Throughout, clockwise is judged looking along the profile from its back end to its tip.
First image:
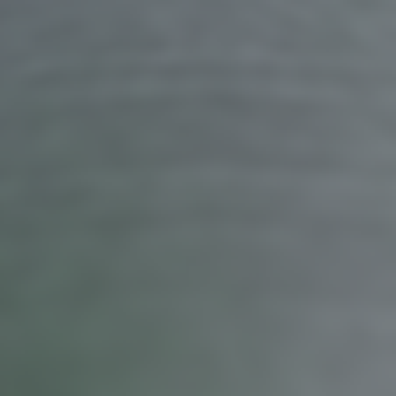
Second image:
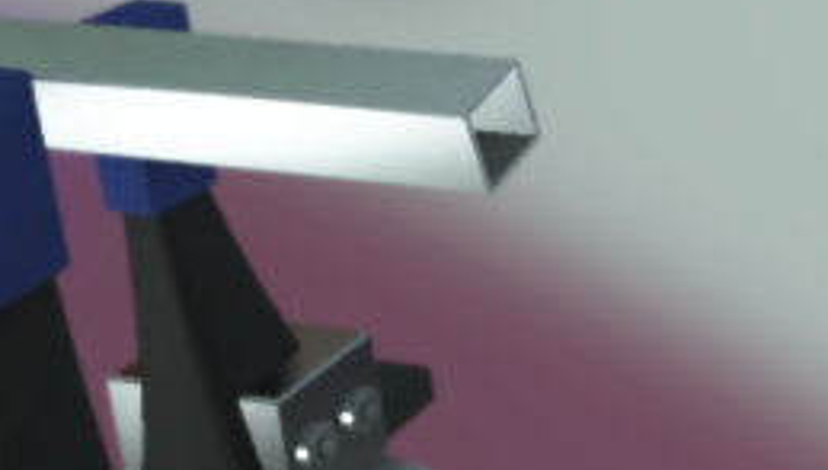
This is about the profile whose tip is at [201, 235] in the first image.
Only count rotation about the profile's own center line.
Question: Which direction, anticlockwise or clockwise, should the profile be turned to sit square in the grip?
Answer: anticlockwise
